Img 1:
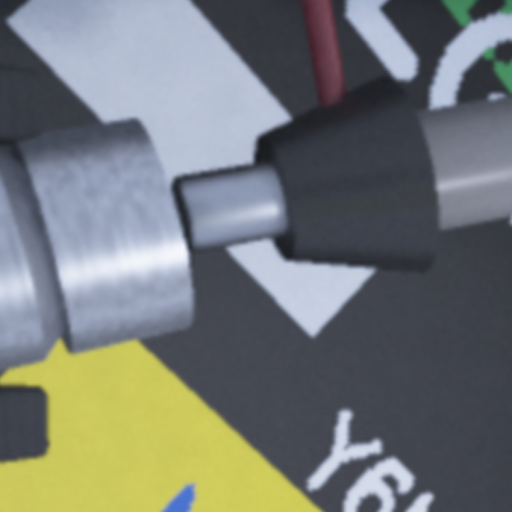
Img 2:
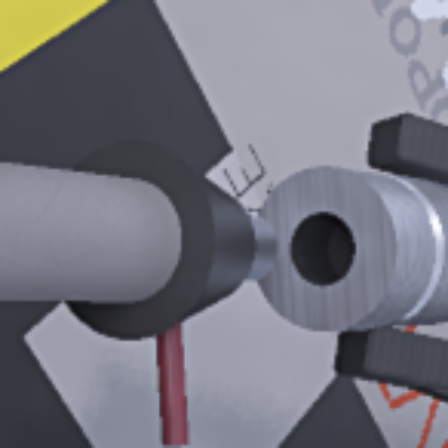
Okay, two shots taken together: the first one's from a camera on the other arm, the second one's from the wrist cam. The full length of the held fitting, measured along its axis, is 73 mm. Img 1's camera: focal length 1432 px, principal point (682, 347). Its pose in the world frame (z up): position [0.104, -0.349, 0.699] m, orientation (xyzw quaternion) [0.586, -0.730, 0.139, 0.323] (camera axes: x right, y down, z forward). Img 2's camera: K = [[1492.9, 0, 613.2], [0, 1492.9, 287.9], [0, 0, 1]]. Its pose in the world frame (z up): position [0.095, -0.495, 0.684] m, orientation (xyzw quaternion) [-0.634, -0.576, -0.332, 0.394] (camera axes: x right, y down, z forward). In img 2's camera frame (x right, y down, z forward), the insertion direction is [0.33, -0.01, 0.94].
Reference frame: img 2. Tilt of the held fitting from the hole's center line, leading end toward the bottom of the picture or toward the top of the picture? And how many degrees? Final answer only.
Down, 1°

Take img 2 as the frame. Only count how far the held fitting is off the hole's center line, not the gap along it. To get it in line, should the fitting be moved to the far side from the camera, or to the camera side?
To the camera side, 6.1 mm.

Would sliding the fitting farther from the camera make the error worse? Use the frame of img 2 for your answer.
Yes

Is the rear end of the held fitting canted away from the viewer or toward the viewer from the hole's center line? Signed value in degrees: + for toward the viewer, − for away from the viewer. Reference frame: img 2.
0

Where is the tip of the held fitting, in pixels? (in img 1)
(182, 215)

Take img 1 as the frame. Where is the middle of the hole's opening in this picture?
(160, 223)

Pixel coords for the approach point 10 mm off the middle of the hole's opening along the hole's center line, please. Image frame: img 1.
(293, 197)

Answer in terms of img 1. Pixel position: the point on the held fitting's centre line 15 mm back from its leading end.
(365, 182)

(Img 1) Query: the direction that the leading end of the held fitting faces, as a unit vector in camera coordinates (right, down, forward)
[-0.86, 0.23, -0.46]

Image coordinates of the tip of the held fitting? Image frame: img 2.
(250, 248)

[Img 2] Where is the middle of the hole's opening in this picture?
(322, 249)

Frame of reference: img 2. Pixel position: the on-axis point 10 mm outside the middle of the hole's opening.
(264, 247)

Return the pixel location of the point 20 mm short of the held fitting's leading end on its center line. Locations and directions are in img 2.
(114, 239)

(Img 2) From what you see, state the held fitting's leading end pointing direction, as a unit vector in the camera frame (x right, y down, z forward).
[0.33, 0.01, 0.94]

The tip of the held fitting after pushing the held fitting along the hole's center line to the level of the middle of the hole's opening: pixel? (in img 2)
(266, 249)

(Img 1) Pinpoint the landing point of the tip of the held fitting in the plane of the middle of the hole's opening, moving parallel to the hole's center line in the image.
(146, 222)

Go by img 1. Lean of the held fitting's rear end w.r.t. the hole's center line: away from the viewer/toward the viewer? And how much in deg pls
0°
